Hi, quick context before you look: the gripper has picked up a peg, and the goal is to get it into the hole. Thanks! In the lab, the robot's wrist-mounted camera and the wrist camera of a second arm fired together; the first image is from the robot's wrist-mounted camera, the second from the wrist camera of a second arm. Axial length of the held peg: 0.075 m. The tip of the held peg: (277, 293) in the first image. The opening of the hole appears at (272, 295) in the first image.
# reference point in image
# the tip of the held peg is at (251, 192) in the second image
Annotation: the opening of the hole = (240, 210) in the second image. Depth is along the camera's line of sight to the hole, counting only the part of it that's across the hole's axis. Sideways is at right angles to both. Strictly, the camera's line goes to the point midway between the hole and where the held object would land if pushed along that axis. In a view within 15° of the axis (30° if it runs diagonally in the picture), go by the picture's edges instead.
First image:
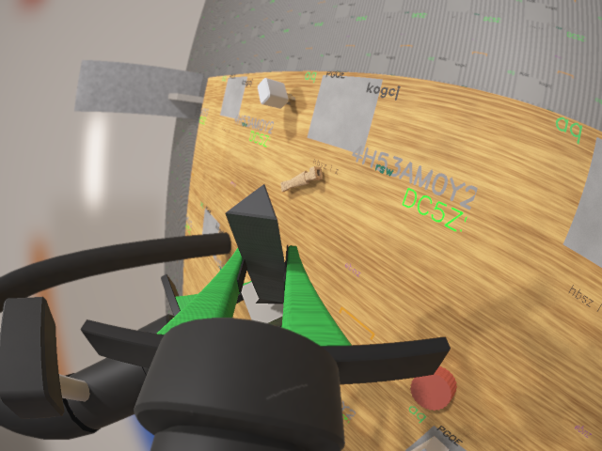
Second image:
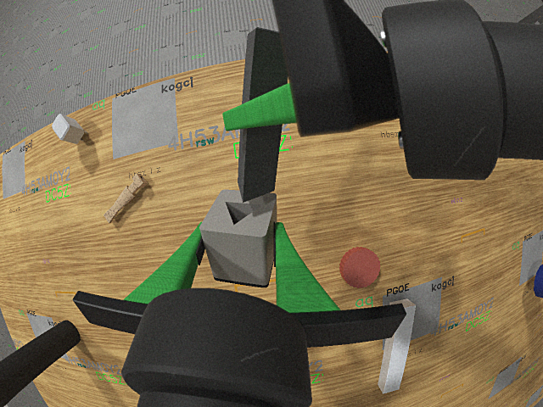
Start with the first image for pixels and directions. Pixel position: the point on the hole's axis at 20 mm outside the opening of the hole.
(263, 278)
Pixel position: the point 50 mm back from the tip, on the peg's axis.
(264, 243)
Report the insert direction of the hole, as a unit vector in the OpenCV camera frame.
[0.17, 0.67, 0.73]
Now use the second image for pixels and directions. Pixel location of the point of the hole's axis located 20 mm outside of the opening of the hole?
(236, 175)
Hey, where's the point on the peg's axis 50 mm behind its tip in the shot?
(259, 88)
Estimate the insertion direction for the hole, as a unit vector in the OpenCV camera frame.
[0.02, 0.81, 0.58]
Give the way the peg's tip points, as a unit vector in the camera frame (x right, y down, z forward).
[-0.10, 0.85, 0.52]
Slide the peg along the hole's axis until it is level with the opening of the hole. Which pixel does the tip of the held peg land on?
(252, 206)
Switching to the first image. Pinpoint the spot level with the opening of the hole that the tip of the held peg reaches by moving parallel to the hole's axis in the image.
(281, 299)
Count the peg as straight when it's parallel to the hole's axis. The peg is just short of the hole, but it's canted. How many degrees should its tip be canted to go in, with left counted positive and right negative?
-5°
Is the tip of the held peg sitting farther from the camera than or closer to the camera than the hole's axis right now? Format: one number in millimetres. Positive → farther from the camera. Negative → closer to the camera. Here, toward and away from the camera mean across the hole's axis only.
-5.7
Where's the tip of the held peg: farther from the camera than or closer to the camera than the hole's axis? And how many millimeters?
Closer, 5.7 mm
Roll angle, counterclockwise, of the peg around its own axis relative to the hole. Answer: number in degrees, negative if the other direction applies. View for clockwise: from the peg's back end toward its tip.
-7
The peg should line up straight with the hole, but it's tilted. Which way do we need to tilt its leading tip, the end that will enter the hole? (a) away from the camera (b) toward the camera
b
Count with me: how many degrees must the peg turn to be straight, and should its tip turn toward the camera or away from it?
6 degrees, toward the camera.
